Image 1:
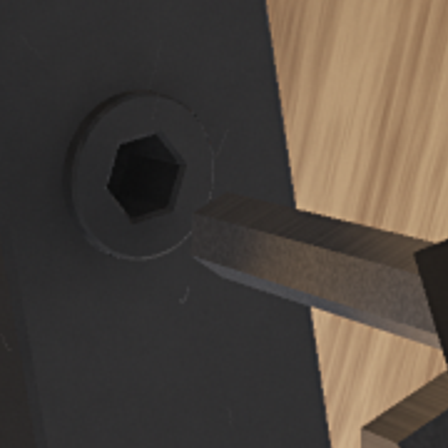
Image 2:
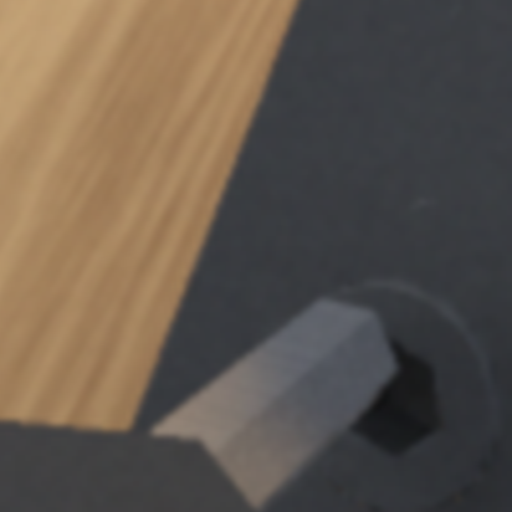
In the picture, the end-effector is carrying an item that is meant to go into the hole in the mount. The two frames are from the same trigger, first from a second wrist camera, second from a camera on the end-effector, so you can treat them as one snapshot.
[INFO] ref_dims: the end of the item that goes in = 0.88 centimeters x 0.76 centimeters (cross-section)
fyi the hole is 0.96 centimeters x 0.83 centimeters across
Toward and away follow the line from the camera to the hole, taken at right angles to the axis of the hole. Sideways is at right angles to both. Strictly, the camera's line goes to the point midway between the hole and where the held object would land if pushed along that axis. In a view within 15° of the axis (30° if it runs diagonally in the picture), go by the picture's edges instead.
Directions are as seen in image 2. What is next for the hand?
Tilt the item's back end 6° up in the image, pivoting on its tip. Turn it 15° clockwise, as seen from its back end. Shift the item 0.0044 m down in the image and 0.0031 m farther from the camera. Then push it straight in.
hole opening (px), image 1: (146,176)
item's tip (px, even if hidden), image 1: (222,233)
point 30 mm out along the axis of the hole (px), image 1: (325,220)
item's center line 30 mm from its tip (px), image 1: (394,283)
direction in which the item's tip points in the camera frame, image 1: [-0.33, -0.05, 0.94]
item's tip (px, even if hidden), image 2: (345,352)
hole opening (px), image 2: (386,397)
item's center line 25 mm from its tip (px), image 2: (229,454)
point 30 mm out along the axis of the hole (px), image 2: (230,485)
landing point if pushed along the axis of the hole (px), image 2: (391,329)
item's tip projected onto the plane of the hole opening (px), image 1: (166,218)
